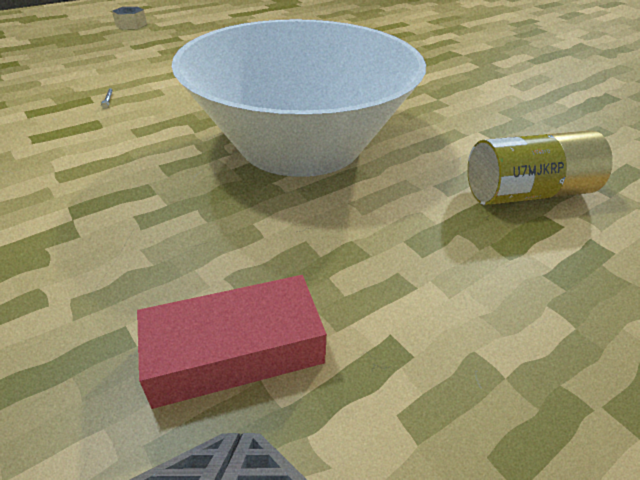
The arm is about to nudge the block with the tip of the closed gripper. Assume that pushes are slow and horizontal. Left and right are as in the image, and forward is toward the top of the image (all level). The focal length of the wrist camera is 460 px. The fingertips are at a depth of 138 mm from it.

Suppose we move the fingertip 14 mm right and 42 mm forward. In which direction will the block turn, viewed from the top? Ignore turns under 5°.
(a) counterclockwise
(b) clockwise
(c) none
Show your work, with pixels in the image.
The push goes from (241, 449) to (294, 336).
In the image, it goes mostly up.
The center of mass is at (232, 336). Projected to the push's height, it's at (233, 343).
The push's line passes right of the center of mass.
Pushing up, right of the center of mass, turns it counterclockwise.
Answer: a

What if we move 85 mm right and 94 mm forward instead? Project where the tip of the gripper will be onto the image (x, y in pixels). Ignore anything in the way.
(453, 244)

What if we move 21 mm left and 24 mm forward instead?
(186, 379)
